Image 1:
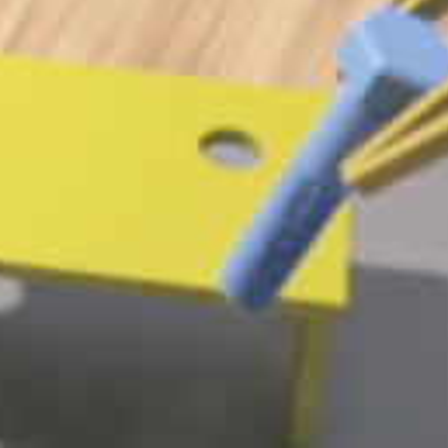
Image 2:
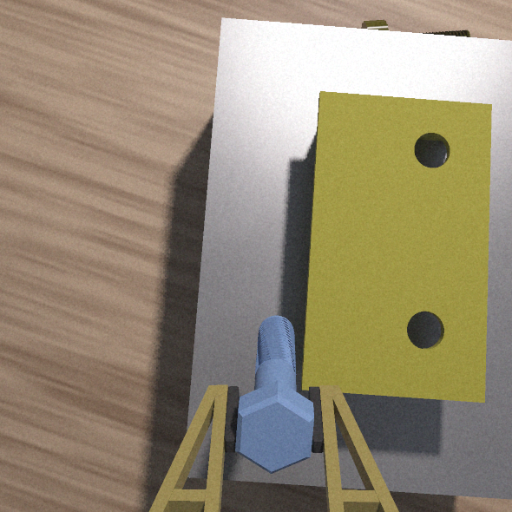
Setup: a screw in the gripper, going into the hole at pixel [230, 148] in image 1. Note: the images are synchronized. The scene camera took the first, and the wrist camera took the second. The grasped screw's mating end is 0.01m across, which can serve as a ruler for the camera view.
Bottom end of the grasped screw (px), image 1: (244, 287)
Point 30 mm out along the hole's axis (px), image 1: (249, 2)
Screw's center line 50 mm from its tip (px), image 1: (397, 63)
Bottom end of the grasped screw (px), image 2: (276, 331)
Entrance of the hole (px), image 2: (425, 330)
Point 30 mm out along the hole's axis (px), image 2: (455, 335)
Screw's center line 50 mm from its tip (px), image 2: (274, 426)
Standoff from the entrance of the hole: 8.4 mm
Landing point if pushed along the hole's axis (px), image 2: (274, 330)
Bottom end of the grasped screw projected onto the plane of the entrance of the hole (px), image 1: (238, 329)
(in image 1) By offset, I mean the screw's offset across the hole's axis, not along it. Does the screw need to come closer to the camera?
No.
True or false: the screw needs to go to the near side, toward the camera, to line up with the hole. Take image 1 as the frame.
False
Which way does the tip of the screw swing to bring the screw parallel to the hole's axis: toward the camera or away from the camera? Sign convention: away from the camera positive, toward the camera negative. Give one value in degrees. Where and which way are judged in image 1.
-1
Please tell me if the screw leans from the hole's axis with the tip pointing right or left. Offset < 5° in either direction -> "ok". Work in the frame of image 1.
Left
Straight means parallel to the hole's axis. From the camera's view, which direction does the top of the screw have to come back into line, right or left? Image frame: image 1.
Left
